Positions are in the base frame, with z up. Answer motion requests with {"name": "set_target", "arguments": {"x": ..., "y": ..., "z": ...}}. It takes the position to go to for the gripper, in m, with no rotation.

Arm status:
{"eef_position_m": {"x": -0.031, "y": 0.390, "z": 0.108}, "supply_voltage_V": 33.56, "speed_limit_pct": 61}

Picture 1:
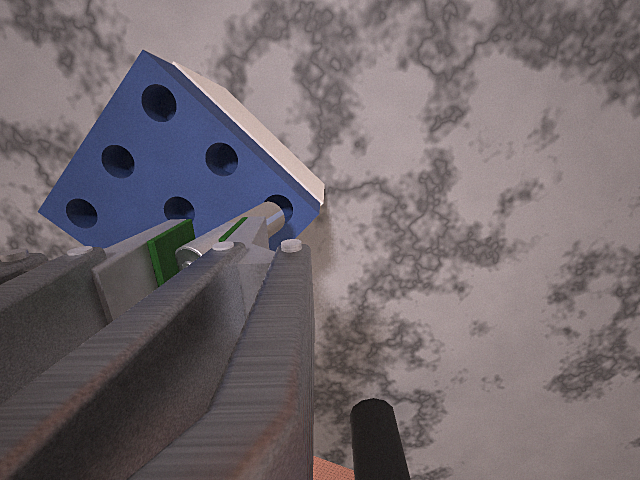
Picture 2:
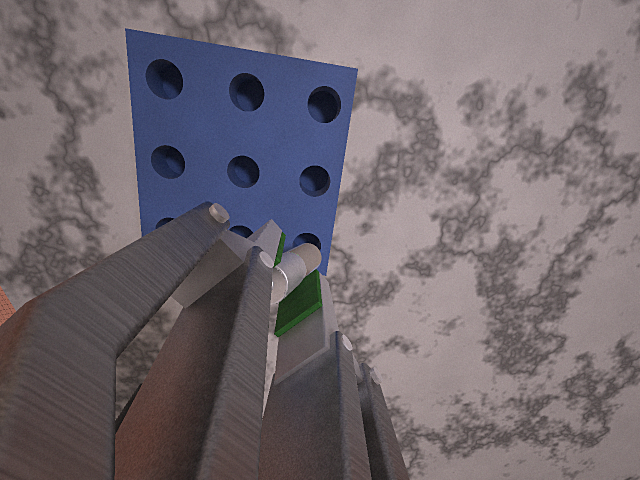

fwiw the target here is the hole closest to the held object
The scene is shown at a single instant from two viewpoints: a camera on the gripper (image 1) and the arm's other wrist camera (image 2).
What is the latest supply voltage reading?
33.56 V
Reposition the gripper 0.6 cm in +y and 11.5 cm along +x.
{"name": "set_target", "arguments": {"x": 0.084, "y": 0.396, "z": 0.108}}
